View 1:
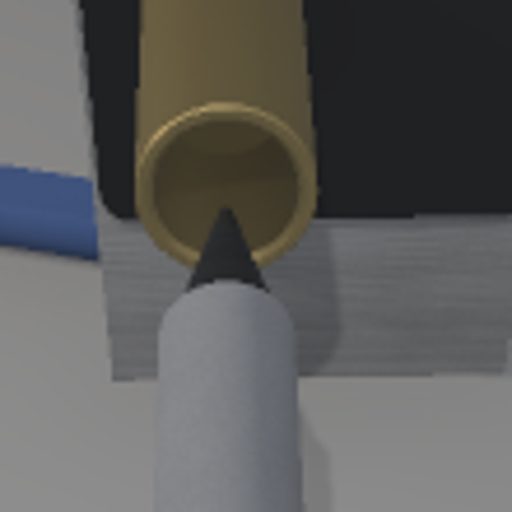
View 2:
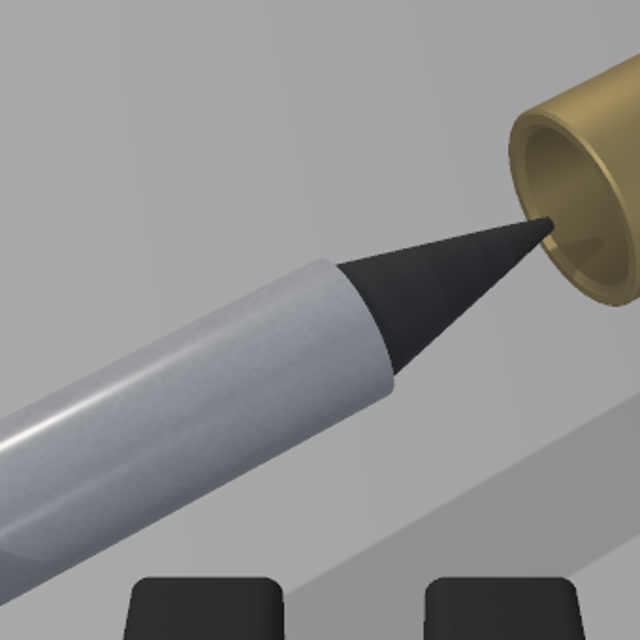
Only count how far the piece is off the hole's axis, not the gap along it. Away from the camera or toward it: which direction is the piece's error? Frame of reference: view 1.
Away from the camera.
